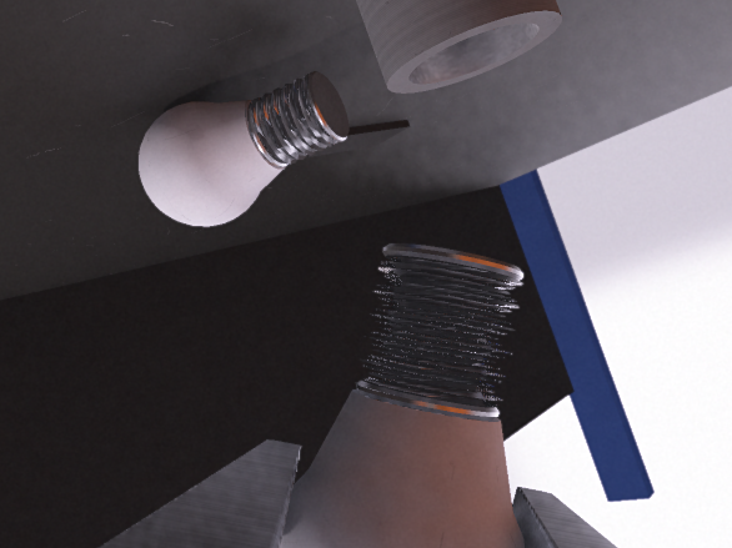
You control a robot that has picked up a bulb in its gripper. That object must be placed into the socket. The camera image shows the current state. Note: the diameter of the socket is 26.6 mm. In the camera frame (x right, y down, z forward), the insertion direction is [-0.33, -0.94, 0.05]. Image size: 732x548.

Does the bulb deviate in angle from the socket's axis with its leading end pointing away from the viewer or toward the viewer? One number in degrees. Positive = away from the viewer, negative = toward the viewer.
+8
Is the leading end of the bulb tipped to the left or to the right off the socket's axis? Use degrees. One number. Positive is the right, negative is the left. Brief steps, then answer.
Leading end at (453, 257)
30 mm back along its center line: (421, 427)
If it were straight, that would be at (511, 420)
The difference has a component of 85.0 px to the left
At about 5.74 px/mm, that's 85.0 / 5.74 = 14.8 mm
Its back end leans asin(14.8 / 30) = 30° that way, so its leading end points to the right
Final answer: +30
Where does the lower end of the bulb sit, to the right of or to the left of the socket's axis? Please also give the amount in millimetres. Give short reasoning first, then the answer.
Leading end at (453, 257), socket at (473, 55)
Gap along the axis ≈ 35.9 mm
Pushed straight in, it lands at (385, 68)
Its miss has a component of 87.1 px to the left
Scale that way ≈ 5.42 px/mm
Offset = 87.1 / 5.42 = 16.1 mm
Final answer: 16.1 mm left
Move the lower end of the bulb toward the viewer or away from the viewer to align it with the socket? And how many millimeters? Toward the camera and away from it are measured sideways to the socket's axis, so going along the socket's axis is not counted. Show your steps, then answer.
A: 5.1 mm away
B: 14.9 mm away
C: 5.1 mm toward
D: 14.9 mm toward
Leading end at (453, 257), socket at (473, 55)
Gap along the axis ≈ 35.9 mm
Pushed straight in, it lands at (385, 68)
Its miss has a component of 20.2 px toward the viewer
Scale that way ≈ 1.36 px/mm
Offset = 20.2 / 1.36 = 14.9 mm
Final answer: B
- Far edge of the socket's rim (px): (475, 70)
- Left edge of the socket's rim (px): (409, 80)
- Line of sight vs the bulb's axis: 84°
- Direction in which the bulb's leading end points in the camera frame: [0.19, -0.98, 0.10]
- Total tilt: 31°
